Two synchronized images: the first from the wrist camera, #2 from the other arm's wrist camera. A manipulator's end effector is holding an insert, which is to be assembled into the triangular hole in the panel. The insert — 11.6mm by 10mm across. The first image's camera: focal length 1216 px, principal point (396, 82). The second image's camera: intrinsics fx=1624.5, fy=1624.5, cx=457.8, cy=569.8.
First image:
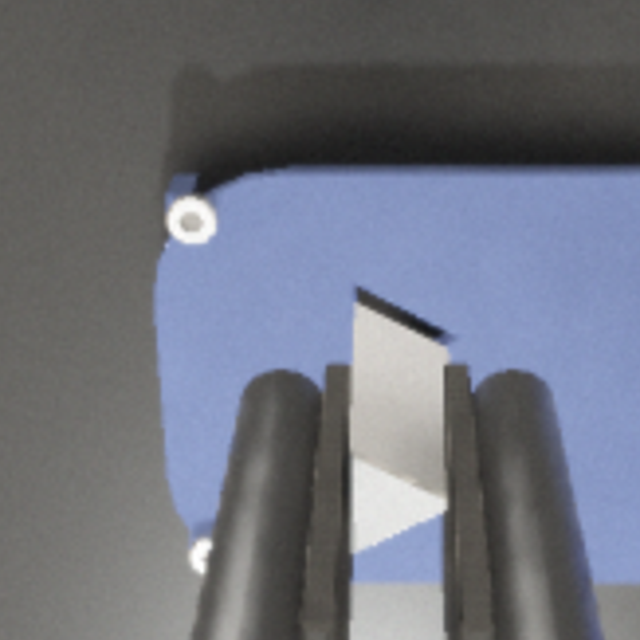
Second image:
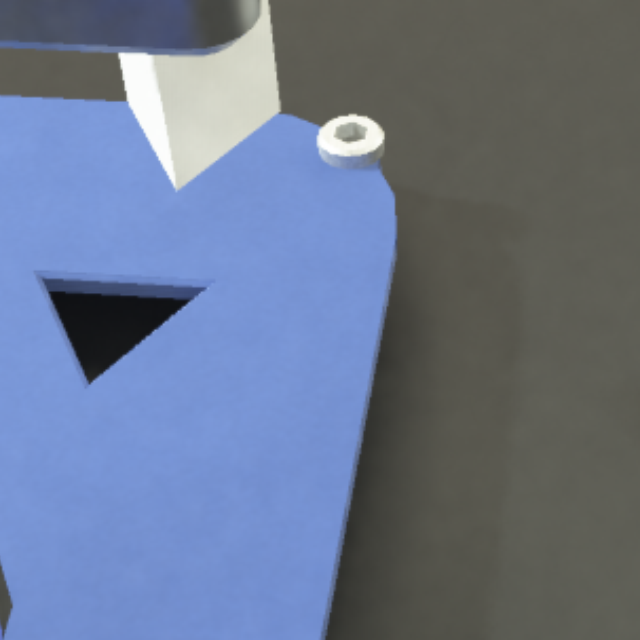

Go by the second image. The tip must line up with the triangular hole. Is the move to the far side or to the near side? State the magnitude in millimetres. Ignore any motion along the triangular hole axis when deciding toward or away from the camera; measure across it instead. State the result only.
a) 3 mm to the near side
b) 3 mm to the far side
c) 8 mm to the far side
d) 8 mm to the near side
b

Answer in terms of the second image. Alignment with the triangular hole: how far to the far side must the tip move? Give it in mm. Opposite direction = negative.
3

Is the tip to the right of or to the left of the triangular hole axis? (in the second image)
right

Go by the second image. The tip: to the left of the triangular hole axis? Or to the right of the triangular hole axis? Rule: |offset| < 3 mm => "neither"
right

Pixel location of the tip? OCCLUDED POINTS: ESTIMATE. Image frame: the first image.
(386, 347)

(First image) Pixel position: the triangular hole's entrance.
(389, 337)

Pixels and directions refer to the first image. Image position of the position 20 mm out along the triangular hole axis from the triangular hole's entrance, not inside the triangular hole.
(388, 434)

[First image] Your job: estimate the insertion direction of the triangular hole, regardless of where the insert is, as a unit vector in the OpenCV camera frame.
[0.00, -0.33, 0.94]

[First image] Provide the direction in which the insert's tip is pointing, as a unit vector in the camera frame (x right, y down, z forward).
[-0.01, -0.33, 0.94]

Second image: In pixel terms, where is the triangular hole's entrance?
(111, 311)

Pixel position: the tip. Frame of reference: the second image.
(196, 138)

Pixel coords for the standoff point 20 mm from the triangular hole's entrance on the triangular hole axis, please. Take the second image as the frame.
(64, 104)

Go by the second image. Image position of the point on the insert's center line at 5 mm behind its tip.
(186, 80)

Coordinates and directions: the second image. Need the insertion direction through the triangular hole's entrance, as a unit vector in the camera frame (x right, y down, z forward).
[0.01, 0.63, 0.77]

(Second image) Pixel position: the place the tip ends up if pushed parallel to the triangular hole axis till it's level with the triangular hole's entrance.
(224, 316)

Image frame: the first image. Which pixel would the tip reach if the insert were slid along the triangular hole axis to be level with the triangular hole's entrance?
(387, 270)
